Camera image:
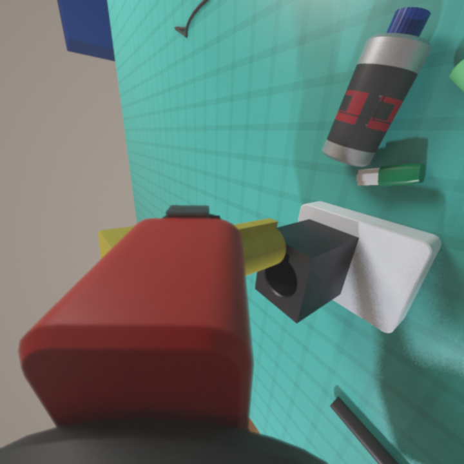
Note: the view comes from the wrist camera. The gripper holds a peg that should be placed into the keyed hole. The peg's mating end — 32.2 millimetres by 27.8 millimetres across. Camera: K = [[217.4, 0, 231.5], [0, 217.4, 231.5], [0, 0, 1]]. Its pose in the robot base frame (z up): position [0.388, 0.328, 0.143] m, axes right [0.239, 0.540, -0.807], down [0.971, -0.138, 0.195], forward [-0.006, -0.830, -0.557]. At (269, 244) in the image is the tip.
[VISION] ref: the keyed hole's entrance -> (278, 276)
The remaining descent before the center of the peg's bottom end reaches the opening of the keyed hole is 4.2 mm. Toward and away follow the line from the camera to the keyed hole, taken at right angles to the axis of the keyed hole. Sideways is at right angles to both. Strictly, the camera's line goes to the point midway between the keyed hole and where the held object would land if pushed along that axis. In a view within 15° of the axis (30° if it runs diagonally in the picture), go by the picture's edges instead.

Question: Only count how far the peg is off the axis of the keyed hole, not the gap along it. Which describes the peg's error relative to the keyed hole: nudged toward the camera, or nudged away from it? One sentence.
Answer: It's nudged toward the camera.
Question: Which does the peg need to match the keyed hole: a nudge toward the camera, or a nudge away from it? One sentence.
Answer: It needs a nudge away from the camera.
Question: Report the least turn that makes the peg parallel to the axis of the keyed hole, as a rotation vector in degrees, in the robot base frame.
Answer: [5, 2, 0]
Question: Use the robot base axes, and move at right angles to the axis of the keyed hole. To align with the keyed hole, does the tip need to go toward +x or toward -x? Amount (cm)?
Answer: +x, 2.38 cm
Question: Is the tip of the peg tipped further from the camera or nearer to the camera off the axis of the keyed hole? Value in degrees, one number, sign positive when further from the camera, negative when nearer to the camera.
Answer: 5
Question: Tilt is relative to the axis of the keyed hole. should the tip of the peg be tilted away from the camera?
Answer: no
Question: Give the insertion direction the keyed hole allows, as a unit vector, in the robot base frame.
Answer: [0.00, 0.00, -1.00]
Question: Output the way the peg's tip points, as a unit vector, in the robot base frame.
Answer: [0.03, -0.09, -1.00]
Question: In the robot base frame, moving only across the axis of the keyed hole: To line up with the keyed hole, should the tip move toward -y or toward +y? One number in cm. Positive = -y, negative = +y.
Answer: 0.35
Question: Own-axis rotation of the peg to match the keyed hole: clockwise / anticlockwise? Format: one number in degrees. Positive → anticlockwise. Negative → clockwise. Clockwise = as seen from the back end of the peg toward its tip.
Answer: -1
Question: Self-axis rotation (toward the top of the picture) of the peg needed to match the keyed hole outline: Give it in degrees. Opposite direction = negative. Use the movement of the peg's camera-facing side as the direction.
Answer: -1
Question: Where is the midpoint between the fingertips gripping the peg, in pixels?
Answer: (212, 253)
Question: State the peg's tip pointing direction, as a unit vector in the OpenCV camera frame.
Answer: [0.76, -0.16, 0.63]
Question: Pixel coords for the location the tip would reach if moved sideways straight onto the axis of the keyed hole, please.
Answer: (274, 277)
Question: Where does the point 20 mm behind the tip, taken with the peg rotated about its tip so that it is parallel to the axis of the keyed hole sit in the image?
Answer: (247, 251)
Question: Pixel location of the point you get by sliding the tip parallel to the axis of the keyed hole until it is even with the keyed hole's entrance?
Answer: (274, 243)
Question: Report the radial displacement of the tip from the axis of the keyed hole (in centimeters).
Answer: 2.41 cm
